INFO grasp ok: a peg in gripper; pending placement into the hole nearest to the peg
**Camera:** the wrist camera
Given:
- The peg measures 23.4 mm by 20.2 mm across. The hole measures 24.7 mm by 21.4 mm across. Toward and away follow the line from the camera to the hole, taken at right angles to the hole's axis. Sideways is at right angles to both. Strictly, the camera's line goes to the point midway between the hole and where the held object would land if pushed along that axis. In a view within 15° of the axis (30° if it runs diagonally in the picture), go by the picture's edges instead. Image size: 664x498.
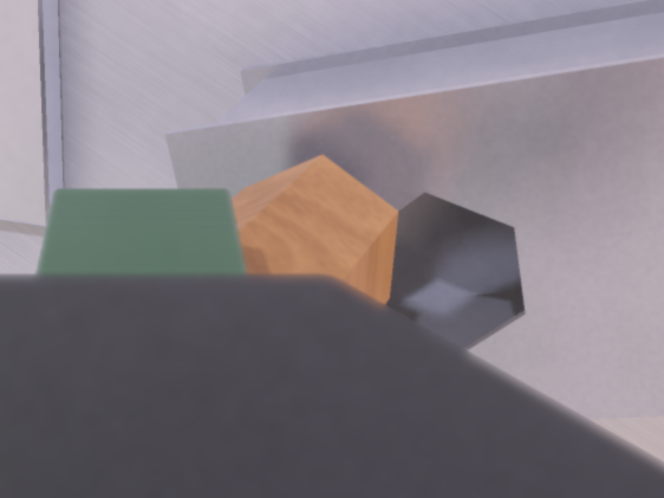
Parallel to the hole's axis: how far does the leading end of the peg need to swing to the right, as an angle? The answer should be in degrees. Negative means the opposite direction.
-4
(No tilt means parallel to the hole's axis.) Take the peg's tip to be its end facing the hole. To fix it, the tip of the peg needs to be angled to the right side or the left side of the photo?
It needs to be angled to the left side.
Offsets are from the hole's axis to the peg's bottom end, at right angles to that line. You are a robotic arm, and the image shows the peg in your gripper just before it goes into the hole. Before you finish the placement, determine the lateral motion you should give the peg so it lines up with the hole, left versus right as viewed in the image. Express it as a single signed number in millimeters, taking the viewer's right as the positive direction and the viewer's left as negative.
+16.2 mm
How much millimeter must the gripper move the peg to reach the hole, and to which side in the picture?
16.2 mm to the right
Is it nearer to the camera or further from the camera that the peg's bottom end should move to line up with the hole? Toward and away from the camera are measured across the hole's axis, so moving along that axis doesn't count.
Further
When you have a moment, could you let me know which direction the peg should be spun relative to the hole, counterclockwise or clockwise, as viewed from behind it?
Counterclockwise
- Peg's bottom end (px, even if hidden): (319, 239)
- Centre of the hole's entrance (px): (438, 278)
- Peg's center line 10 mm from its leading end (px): (294, 267)
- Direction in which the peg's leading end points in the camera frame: [0.42, -0.43, 0.80]
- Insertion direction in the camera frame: [0.36, -0.45, 0.82]
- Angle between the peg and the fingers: 25°
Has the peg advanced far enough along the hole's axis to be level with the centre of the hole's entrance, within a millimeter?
No
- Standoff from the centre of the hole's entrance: 10.6 mm
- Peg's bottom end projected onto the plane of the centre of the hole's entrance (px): (337, 211)
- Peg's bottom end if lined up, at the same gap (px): (424, 310)
